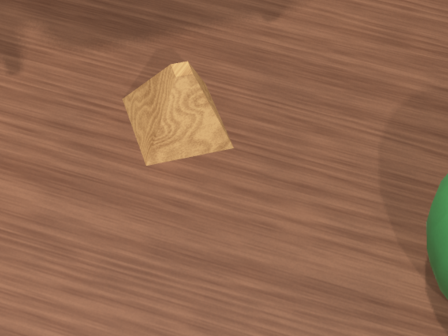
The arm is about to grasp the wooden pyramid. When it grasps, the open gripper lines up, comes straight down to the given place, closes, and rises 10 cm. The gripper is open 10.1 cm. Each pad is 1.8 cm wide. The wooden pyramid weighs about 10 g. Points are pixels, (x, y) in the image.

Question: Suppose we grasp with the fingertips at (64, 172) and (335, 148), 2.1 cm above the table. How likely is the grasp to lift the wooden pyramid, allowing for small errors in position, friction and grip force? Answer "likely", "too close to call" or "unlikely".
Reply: unlikely
